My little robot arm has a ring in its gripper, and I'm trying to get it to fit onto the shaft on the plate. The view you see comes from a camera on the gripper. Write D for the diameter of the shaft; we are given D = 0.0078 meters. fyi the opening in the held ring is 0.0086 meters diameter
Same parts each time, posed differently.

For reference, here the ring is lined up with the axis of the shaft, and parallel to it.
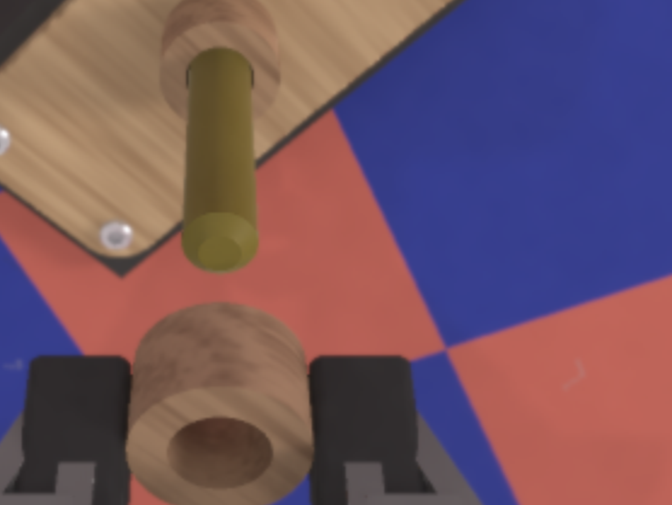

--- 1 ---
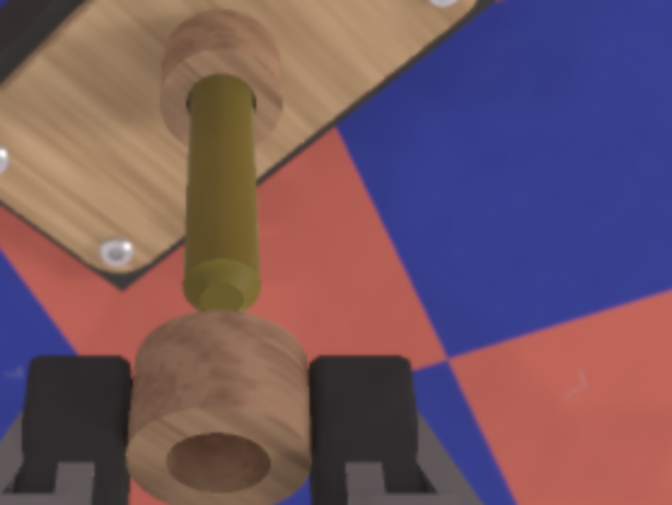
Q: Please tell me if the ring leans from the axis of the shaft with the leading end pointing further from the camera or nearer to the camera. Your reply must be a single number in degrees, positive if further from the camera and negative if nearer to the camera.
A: -5
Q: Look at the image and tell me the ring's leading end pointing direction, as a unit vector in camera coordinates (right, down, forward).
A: [0.03, -0.73, 0.68]

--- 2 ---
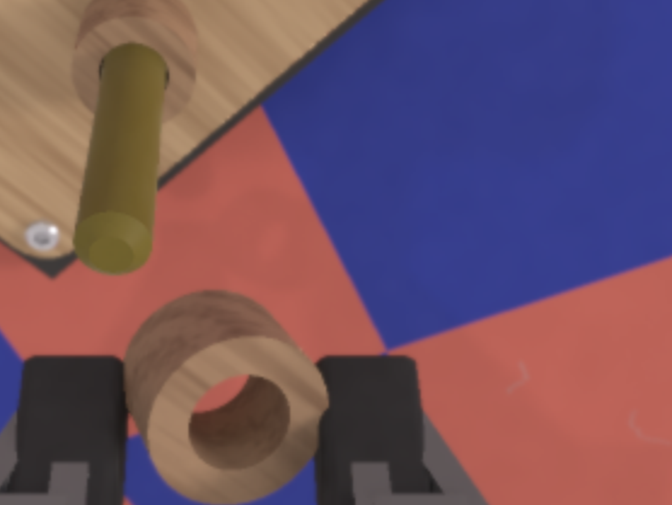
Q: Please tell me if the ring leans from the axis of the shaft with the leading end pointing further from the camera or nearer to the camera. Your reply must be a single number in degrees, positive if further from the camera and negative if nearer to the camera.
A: +18
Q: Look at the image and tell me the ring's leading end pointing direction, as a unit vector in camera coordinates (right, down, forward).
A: [-0.29, -0.37, 0.88]

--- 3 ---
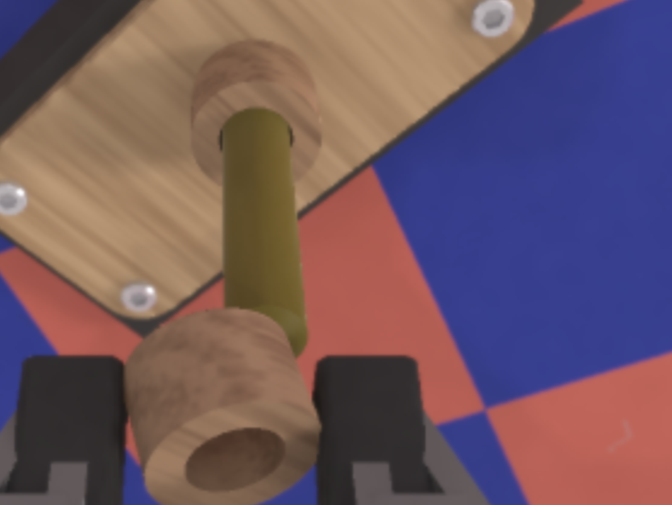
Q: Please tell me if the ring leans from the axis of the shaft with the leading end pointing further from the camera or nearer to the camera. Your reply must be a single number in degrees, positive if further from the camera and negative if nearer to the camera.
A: -7
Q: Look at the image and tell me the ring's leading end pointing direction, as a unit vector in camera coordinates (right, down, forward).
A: [-0.24, -0.71, 0.66]

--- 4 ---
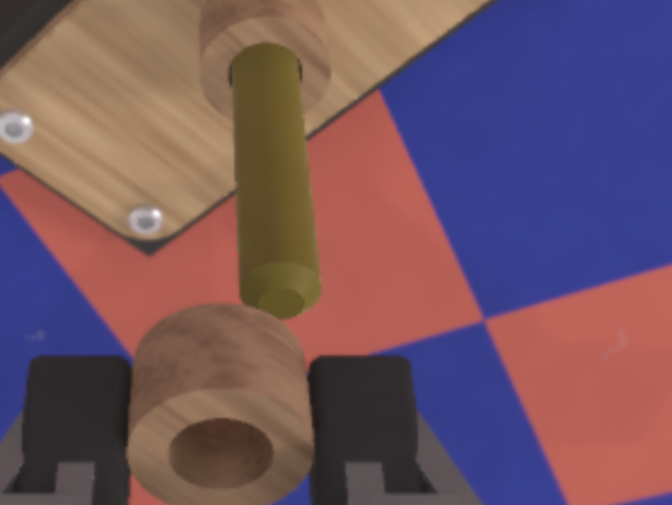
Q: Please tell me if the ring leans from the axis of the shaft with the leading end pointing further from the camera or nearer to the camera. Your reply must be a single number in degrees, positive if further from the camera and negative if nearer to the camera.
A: +7
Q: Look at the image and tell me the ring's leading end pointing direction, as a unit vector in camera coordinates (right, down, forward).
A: [-0.01, -0.65, 0.76]
